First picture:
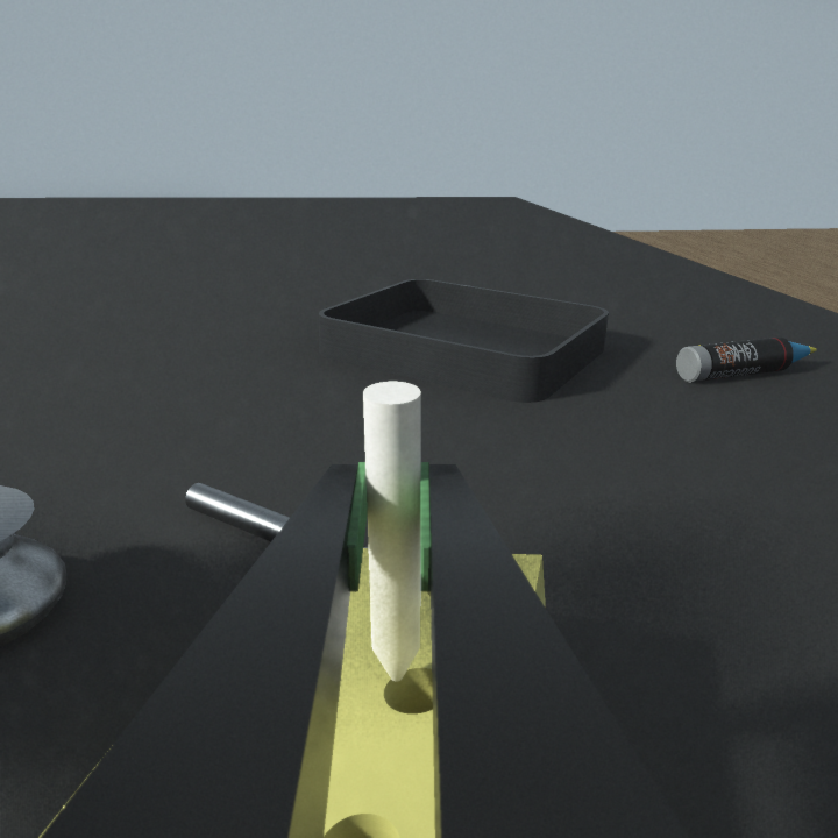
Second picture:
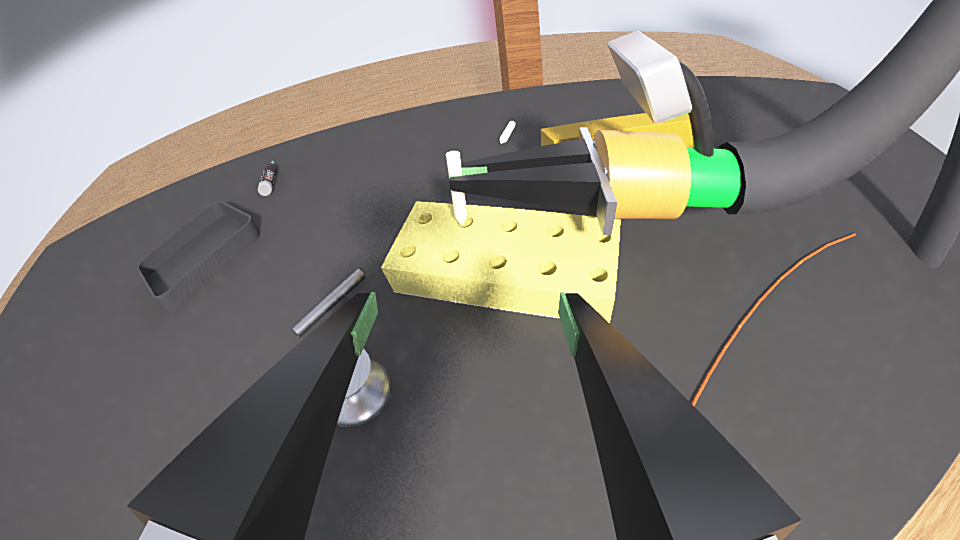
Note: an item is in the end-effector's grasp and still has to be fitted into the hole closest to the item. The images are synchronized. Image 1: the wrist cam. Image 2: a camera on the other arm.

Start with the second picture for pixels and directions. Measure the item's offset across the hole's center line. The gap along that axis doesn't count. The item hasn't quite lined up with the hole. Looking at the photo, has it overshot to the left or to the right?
It has overshot to the left.
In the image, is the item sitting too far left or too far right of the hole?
Left
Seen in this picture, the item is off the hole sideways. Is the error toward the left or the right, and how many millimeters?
Toward the left, 2.6 mm
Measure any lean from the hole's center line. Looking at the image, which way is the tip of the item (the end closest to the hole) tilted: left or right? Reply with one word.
left
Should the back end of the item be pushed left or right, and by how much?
Left, 5.7°
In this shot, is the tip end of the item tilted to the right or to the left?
It's tilted to the left.
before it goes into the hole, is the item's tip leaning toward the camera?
yes
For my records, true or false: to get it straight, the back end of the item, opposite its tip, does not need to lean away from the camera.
True
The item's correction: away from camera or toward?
Away from the camera.
